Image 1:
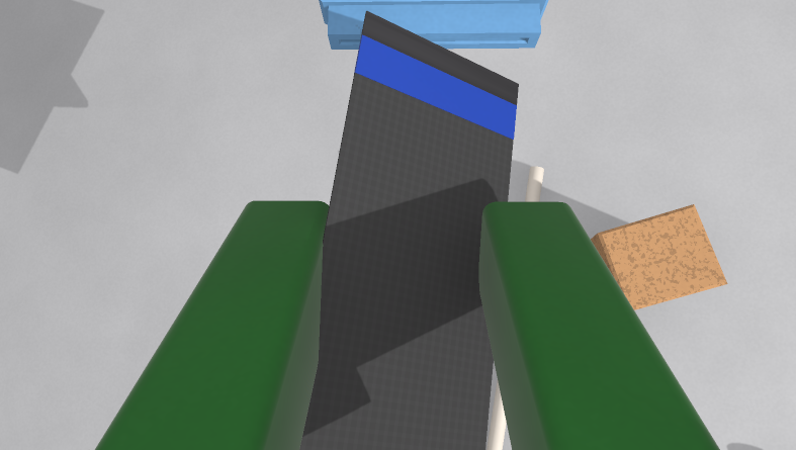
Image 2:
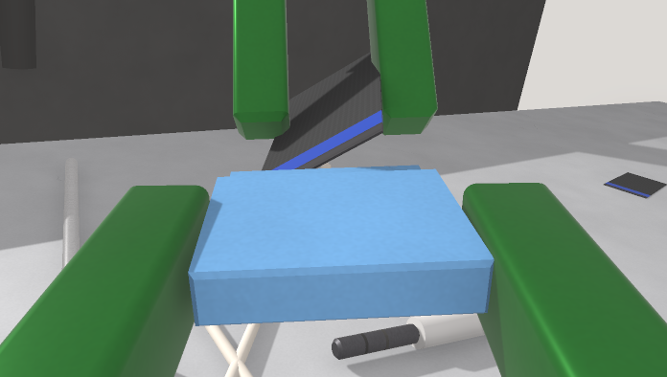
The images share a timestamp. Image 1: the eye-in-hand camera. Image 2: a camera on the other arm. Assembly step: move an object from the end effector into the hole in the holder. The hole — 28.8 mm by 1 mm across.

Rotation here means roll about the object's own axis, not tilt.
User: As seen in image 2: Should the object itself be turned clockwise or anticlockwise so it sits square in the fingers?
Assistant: clockwise

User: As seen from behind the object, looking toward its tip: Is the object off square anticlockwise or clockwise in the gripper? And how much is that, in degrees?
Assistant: clockwise, 31°

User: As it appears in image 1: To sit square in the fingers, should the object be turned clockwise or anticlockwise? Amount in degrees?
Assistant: anticlockwise, 31°
